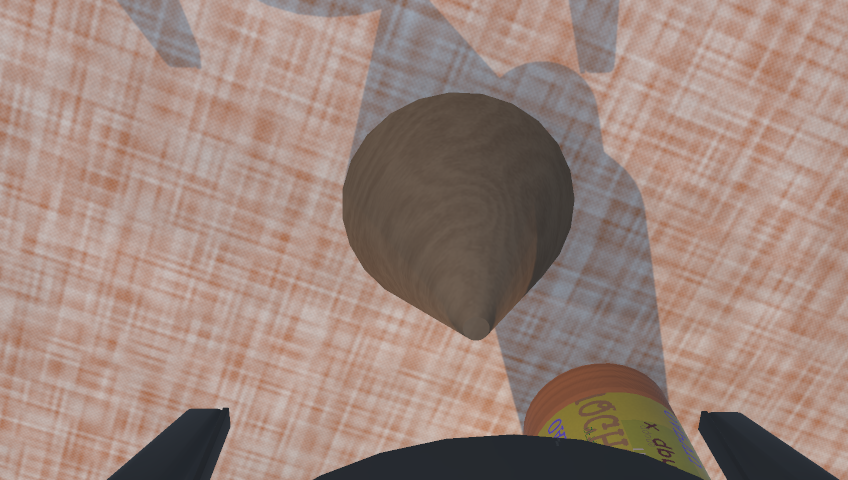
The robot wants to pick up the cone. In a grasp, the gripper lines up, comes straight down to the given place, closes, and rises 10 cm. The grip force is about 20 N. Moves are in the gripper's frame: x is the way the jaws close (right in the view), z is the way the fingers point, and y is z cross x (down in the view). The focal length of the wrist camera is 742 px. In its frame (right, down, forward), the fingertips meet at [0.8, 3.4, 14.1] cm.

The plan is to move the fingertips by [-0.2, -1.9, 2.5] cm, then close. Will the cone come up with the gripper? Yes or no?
Yes

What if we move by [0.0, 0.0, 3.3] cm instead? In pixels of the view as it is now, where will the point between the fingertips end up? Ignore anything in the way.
[456, 332]

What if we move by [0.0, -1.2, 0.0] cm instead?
[467, 363]

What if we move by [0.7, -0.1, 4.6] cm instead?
[483, 304]

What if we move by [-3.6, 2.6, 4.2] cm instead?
[309, 403]

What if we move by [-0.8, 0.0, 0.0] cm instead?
[425, 417]

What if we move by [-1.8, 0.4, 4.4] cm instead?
[380, 325]
